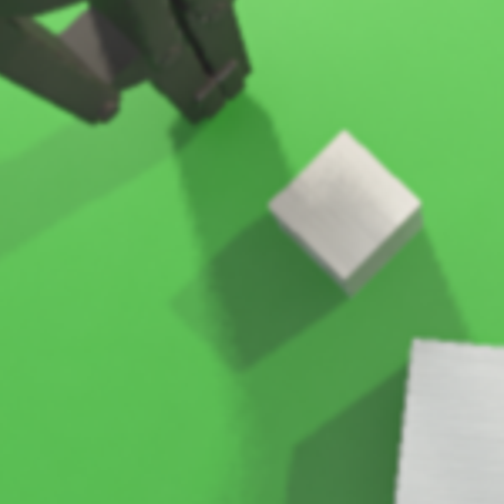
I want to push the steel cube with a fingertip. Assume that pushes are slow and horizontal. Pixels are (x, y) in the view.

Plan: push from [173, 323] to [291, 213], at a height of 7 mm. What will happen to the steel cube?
It slides, and turns clockwise by about 25° (seen from above).
